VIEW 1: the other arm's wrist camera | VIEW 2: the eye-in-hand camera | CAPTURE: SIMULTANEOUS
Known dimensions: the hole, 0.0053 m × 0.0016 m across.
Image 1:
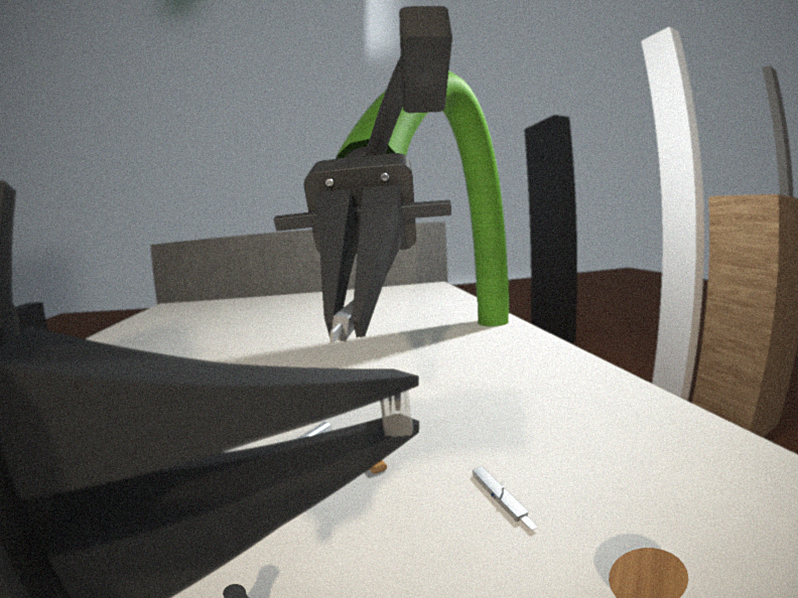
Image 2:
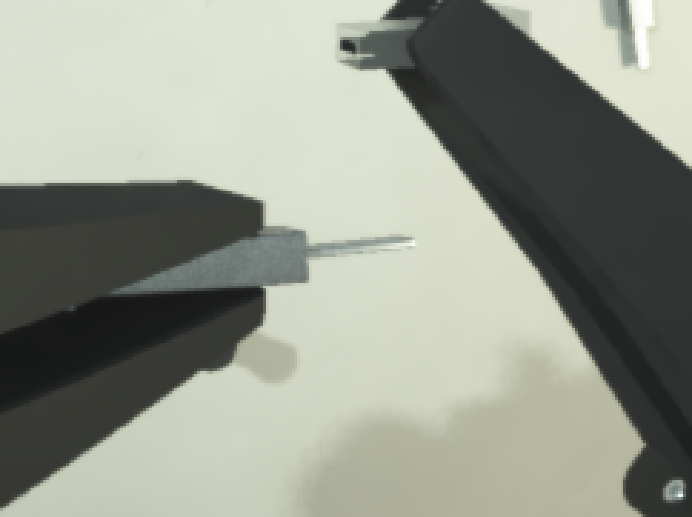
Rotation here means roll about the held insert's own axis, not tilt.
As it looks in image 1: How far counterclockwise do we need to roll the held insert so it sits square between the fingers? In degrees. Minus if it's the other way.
14
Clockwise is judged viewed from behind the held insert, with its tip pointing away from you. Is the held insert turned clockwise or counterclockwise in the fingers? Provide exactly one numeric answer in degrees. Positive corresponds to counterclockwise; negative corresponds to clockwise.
14
